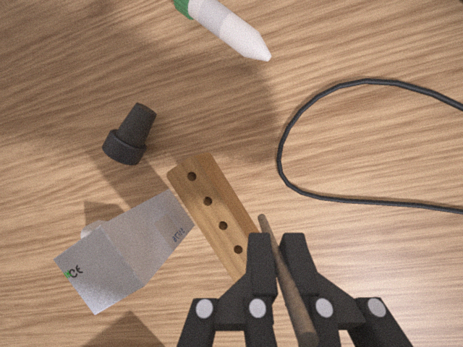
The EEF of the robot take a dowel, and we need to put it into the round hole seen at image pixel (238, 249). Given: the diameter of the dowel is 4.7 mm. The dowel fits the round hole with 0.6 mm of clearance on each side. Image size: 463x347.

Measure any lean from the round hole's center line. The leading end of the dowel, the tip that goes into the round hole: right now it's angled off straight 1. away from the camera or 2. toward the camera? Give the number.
1
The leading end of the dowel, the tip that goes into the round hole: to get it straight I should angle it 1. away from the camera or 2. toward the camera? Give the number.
2
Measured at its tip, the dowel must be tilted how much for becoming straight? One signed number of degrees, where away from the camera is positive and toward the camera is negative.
-2°
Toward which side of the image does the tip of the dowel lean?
Left
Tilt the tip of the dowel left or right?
Right
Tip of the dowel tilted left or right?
Left
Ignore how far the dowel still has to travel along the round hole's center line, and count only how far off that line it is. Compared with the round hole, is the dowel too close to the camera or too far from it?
Too close
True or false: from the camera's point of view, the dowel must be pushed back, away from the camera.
True
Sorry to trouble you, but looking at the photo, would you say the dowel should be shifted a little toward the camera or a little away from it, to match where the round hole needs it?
away
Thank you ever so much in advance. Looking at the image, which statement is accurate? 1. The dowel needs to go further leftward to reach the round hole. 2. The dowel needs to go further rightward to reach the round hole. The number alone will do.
1
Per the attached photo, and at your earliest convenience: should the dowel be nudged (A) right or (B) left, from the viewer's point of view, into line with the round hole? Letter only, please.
B
